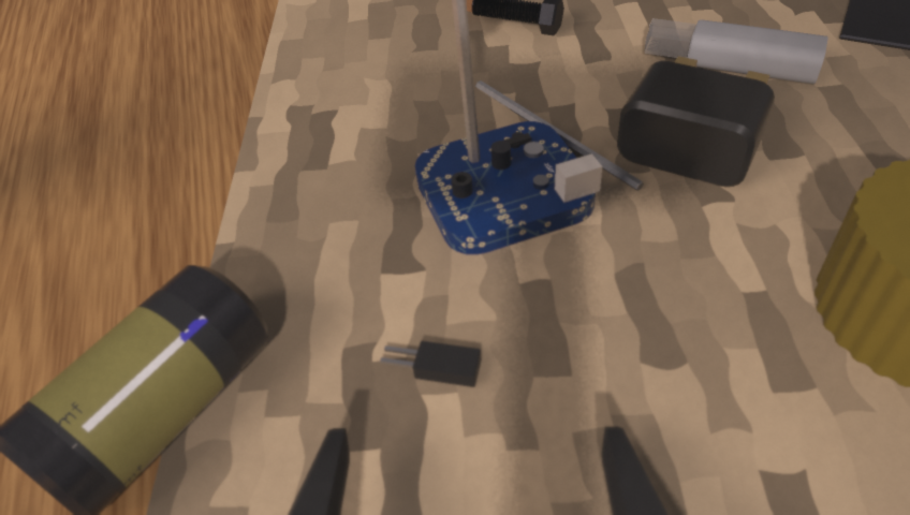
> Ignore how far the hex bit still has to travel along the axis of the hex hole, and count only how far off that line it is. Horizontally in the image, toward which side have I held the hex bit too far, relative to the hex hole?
The right.
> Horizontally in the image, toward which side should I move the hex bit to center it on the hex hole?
The left.
